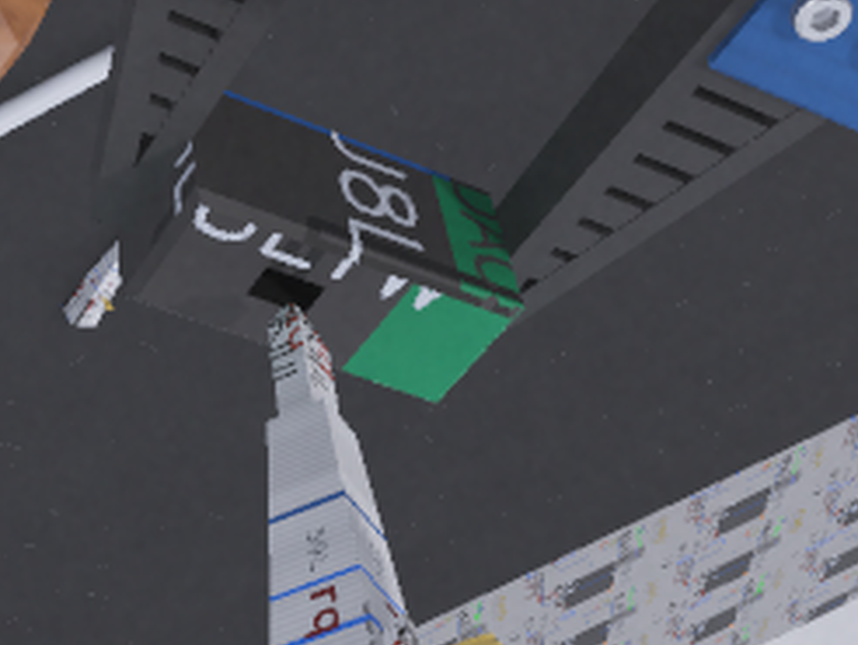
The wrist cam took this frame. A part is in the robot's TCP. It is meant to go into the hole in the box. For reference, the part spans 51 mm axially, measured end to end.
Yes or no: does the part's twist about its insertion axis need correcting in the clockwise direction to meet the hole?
No
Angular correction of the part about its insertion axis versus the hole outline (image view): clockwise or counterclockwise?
counterclockwise
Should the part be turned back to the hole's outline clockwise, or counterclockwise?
counterclockwise
